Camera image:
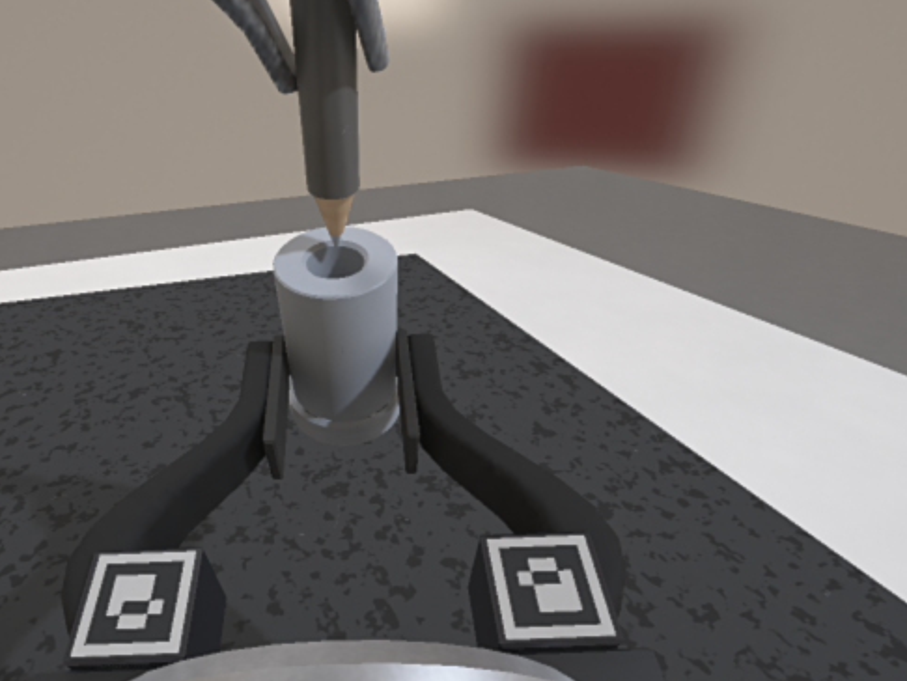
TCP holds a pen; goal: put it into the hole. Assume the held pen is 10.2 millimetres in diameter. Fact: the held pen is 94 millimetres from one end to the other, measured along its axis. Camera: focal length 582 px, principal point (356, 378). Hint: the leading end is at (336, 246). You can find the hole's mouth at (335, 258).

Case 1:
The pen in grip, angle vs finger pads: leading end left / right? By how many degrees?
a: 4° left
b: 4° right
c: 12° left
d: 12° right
c

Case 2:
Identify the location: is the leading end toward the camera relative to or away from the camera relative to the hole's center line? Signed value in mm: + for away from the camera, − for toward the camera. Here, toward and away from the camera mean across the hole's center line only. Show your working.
Leading end at (336, 246), hole at (335, 258)
Gap along the axis ≈ 0.2 mm
Pushed straight in, it lands at (336, 246)
Its miss has a component of 11.7 px away from the camera
Scale that way ≈ 2.74 px/mm
Offset = 11.7 / 2.74 = 4.3 mm
Answer: 4.3
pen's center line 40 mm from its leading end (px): (324, 31)
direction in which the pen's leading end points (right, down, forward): [0.02, 0.68, 0.73]
